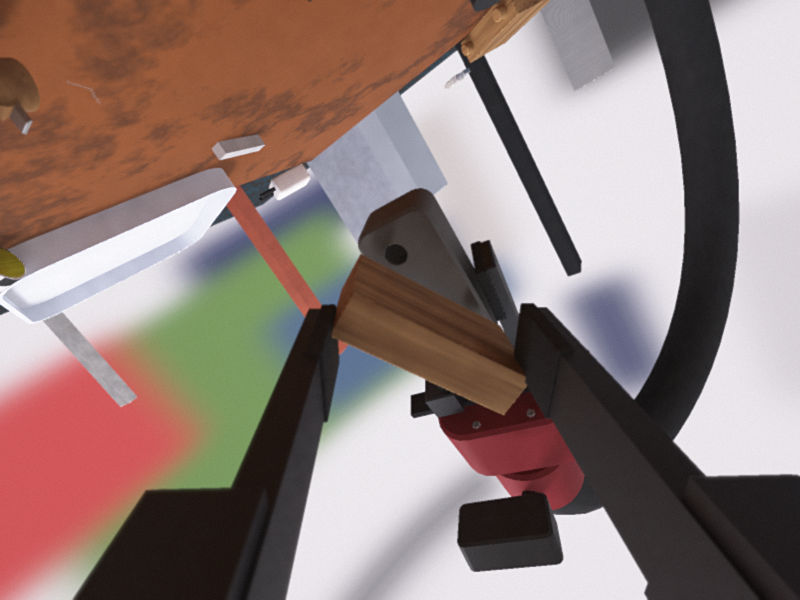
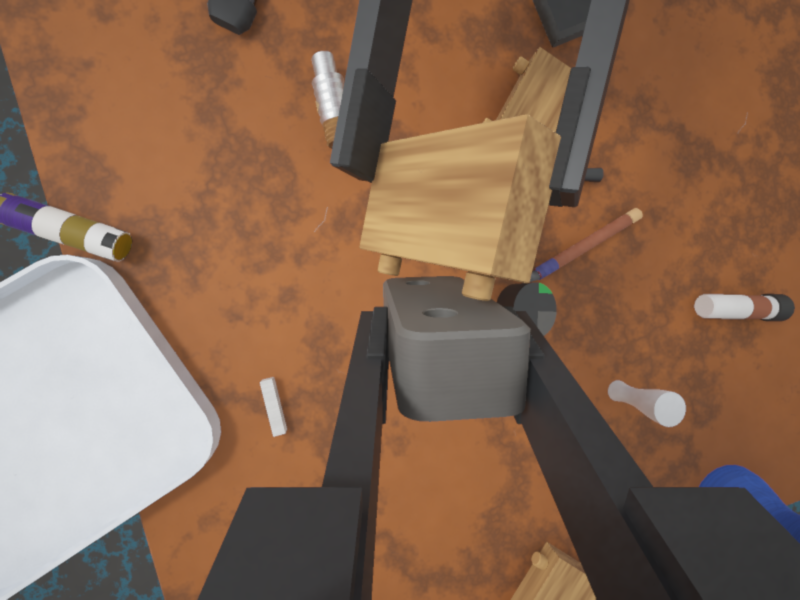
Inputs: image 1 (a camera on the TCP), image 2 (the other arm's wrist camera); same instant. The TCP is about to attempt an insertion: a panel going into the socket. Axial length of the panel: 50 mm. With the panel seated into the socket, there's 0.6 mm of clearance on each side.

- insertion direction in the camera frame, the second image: [0.02, 0.97, 0.23]
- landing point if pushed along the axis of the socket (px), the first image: (422, 295)
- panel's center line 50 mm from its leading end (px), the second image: (456, 141)
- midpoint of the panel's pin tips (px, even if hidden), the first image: (421, 300)

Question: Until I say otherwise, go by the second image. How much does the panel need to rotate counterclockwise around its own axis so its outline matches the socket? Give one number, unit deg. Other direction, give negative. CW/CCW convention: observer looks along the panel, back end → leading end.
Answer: -30

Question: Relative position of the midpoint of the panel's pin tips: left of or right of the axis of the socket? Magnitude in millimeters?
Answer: 0 mm

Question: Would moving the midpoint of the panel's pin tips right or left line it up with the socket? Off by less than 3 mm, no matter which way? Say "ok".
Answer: ok
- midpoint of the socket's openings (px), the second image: (426, 295)
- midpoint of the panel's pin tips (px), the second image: (425, 284)

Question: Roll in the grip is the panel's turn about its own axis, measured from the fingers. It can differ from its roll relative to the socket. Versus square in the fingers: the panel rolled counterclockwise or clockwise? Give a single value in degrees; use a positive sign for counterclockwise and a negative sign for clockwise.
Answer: -29
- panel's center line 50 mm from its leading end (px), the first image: (434, 358)
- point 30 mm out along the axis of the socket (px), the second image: (427, 208)
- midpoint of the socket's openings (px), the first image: (422, 295)
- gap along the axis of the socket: 4 mm
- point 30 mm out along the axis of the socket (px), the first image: (418, 337)

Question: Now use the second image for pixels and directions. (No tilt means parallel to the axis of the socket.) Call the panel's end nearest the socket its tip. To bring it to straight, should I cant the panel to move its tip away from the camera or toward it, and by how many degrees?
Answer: Tip away from the camera, 8°

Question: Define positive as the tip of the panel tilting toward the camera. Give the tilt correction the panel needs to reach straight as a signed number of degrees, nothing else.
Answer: -8
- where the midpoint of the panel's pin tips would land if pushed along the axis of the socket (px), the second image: (425, 295)

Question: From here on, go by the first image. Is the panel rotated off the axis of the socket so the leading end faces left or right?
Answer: left
